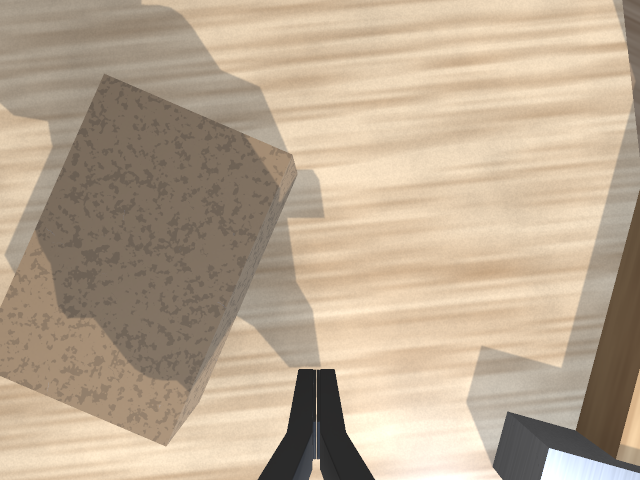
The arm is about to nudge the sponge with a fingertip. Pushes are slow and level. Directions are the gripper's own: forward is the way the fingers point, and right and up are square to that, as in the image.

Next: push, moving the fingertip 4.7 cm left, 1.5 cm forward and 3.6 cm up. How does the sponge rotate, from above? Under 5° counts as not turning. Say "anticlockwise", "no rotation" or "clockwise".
no rotation
